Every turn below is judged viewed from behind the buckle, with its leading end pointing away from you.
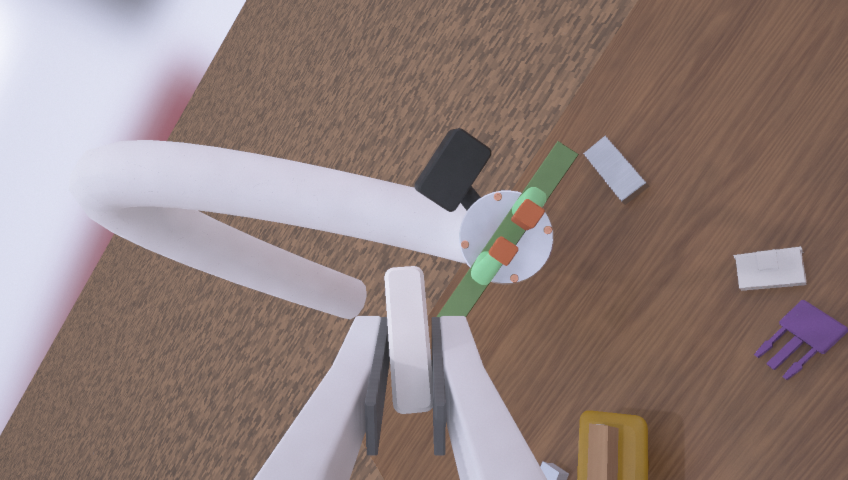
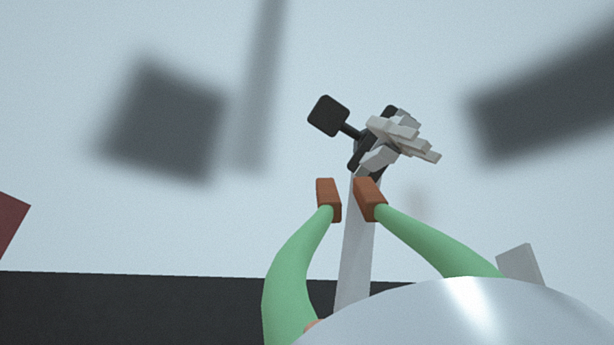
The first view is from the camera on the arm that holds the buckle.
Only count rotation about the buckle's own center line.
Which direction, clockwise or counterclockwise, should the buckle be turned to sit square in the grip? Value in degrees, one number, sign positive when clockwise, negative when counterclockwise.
5
